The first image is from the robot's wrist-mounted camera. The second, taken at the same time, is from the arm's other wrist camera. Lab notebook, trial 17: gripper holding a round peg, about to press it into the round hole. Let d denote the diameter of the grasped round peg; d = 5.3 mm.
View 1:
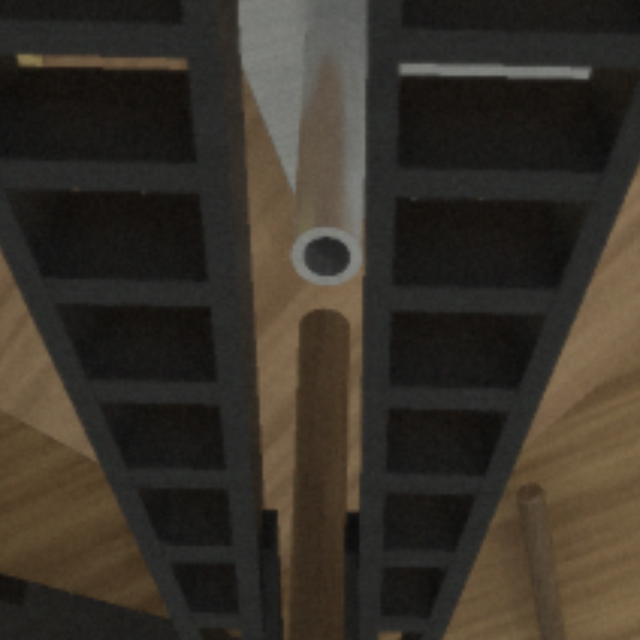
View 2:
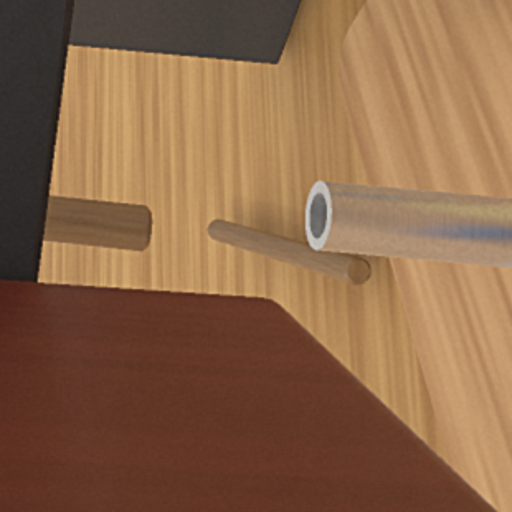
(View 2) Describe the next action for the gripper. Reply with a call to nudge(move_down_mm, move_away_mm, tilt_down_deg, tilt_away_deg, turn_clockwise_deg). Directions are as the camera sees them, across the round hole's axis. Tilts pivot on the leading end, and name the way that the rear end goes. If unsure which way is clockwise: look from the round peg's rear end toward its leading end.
nudge(-3.4, 9.4, 1, -4, 0)
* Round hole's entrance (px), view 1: x=326, y=257
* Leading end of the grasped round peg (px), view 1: x=324, y=323
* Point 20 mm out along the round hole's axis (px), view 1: x=321, y=380
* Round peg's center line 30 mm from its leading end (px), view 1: x=318, y=565
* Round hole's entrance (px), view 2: x=318, y=215
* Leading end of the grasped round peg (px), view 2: x=148, y=229
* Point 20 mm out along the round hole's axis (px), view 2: x=150, y=200
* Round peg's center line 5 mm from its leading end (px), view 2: x=104, y=224
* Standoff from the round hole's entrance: 22 mm
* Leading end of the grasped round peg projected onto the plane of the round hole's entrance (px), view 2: x=347, y=247
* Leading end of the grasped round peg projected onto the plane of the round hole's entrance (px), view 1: x=330, y=183

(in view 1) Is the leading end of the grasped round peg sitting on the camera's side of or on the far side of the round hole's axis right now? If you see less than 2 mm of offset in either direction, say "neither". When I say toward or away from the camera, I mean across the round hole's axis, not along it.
Camera's side

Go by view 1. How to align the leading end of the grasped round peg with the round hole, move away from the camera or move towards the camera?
Away

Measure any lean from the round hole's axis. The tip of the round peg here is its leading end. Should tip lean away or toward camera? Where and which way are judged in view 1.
away

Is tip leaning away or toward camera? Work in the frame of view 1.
toward
